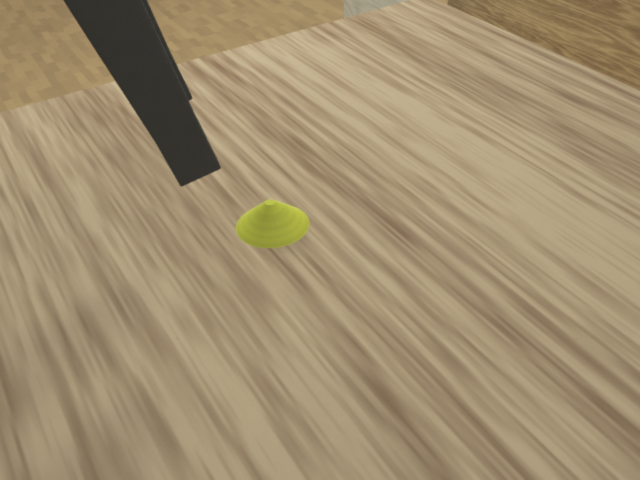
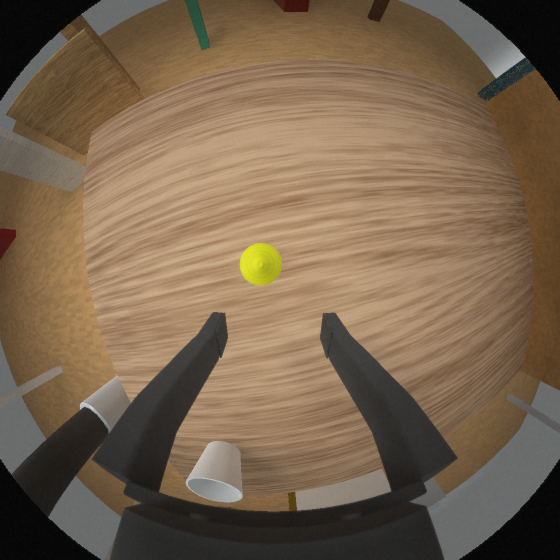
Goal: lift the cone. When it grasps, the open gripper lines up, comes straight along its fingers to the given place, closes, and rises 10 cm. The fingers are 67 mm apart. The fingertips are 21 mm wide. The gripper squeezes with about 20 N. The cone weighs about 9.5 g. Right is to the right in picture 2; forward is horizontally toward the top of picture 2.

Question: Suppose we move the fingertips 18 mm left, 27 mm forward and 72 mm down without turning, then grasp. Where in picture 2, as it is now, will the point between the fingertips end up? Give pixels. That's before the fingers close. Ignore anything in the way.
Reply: [256, 279]

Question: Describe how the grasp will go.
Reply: It slips out of the fingers as they lift.

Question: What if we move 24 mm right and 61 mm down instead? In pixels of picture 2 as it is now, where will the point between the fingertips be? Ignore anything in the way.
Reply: [298, 307]

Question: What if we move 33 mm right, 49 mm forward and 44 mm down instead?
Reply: [310, 257]

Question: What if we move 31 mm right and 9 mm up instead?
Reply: [320, 329]
